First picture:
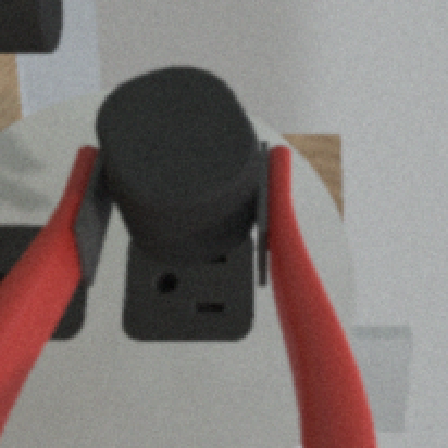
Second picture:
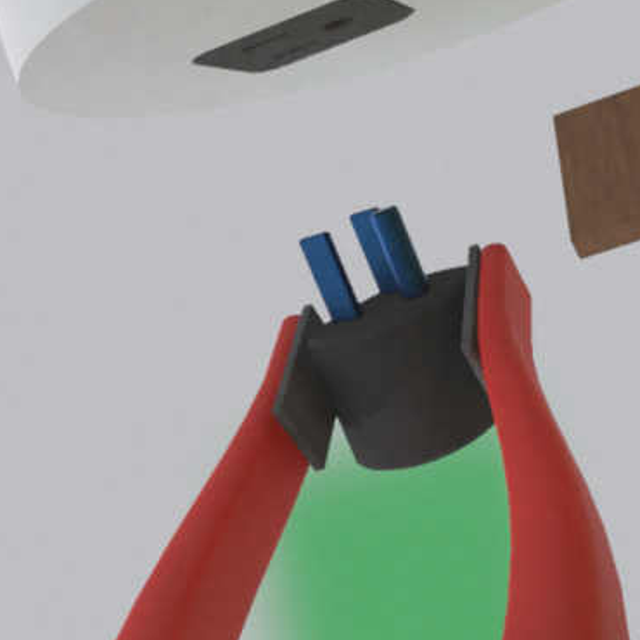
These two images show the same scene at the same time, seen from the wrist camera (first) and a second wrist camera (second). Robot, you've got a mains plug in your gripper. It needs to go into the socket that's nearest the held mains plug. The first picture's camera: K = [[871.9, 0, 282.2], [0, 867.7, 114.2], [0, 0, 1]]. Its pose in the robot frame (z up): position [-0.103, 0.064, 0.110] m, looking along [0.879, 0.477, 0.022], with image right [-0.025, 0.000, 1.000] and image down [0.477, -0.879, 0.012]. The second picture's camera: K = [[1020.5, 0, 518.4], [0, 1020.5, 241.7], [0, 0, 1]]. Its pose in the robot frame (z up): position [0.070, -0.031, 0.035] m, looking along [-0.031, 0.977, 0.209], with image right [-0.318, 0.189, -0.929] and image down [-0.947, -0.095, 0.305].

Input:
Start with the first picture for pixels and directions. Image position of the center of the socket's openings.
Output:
(189, 282)
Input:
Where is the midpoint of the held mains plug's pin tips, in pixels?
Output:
(191, 234)
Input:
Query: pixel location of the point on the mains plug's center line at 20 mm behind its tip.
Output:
(183, 186)
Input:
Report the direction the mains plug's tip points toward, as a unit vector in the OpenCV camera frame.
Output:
[-0.01, 0.60, 0.80]
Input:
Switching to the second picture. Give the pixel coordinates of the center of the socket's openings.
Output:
(309, 35)
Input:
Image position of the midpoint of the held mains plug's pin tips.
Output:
(358, 216)
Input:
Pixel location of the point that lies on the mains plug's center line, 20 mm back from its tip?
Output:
(403, 324)
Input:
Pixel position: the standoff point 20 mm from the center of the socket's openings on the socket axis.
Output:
(348, 151)
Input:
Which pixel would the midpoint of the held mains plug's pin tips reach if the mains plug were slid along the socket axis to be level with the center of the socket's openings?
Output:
(299, 41)
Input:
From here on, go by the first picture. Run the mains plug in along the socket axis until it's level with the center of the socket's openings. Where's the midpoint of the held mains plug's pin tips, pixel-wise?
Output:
(199, 278)
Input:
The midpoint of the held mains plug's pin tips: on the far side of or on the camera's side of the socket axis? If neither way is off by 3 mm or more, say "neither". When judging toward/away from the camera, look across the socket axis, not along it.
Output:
neither
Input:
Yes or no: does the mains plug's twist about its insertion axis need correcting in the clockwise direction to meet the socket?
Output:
Yes
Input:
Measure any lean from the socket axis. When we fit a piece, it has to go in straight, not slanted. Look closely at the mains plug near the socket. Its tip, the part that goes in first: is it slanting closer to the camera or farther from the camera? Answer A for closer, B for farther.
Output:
A
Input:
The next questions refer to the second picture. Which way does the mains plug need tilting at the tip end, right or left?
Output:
Right
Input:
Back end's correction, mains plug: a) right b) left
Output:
b
